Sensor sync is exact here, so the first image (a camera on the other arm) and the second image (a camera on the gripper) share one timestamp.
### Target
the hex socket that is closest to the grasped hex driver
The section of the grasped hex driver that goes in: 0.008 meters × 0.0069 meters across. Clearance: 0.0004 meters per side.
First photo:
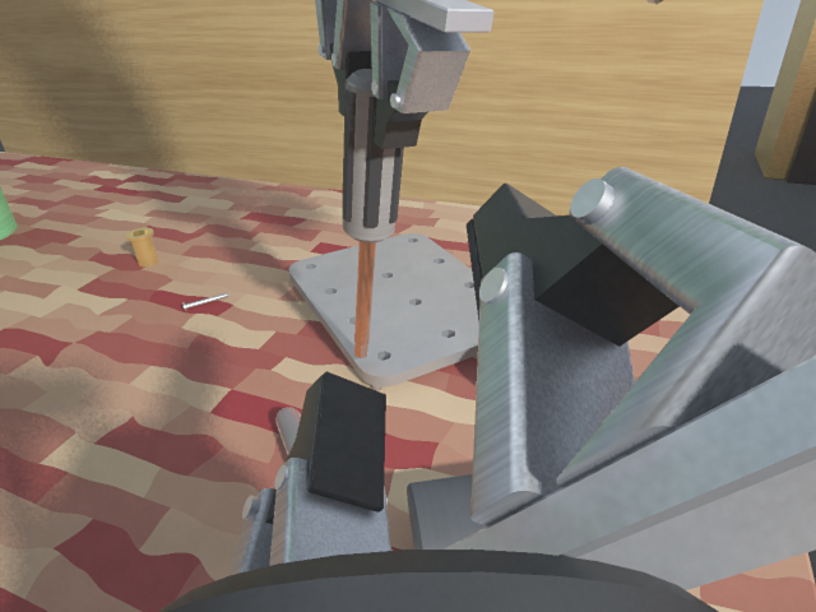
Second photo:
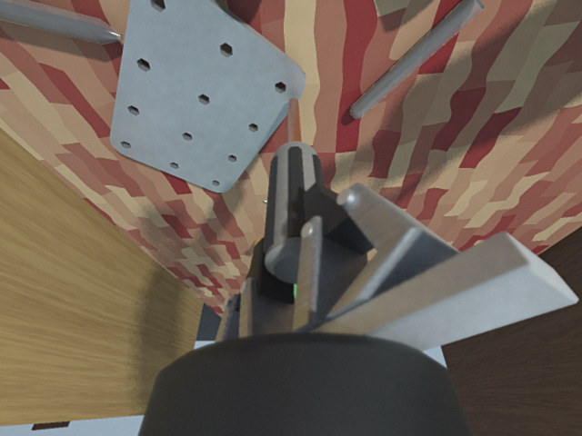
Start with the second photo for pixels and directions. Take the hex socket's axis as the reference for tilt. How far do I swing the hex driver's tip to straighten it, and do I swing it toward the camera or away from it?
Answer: 9°, toward the camera
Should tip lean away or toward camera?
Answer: toward
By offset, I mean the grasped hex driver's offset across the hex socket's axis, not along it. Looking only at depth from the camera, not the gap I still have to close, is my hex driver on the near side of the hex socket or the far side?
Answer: It's on the far side.
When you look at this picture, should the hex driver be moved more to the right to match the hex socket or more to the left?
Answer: left
